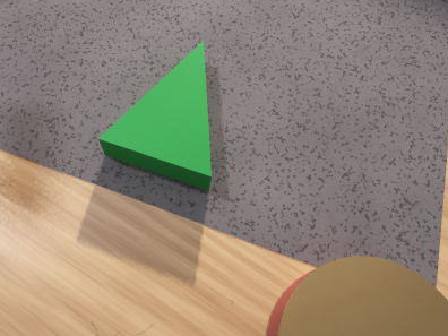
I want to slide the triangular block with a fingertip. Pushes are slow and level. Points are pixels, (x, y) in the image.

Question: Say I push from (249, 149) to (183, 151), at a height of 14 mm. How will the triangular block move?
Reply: It slides, and turns clockwise by about 30° (seen from above).
